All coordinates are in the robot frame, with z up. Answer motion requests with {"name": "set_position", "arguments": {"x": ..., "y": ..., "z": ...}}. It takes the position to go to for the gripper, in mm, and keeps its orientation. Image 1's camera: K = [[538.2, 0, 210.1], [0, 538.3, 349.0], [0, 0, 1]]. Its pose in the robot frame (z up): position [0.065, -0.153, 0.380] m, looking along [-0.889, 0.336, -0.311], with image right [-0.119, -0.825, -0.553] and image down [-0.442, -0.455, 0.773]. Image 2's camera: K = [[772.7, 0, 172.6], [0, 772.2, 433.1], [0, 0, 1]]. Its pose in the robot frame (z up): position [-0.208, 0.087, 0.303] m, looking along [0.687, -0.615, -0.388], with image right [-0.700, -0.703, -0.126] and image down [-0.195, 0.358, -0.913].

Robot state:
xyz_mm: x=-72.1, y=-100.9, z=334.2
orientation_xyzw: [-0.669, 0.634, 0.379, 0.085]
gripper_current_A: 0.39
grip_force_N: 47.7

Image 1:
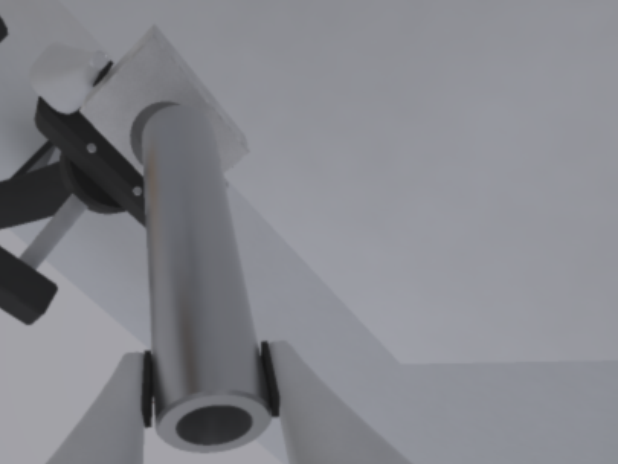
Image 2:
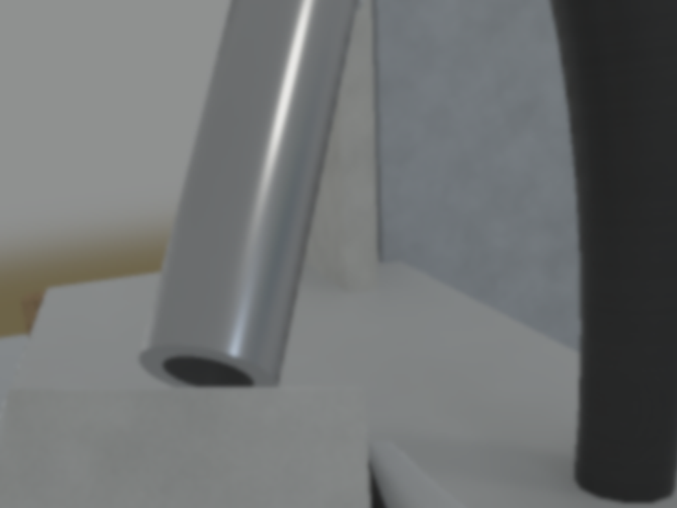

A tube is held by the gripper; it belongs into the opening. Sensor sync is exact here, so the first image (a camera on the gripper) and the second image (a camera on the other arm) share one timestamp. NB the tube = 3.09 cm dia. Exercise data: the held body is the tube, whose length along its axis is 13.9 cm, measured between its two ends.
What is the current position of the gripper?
x=-72.1, y=-100.9, z=334.2

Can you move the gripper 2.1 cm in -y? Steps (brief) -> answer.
Now at x=-72.1, y=-100.9, z=334.2
Move by x=0.0, y=-21.0, z=0.0
x: -72.1 + 0.0 = -72.1
y: -100.9 - 21.0 = -121.9
z: 334.2 + 0.0 = 334.2
=> {"name": "set_position", "arguments": {"x": -72.1, "y": -121.9, "z": 334.2}}

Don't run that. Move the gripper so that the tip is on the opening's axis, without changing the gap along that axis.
{"name": "set_position", "arguments": {"x": -75.4, "y": -97.2, "z": 339.2}}

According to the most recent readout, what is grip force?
47.7 N
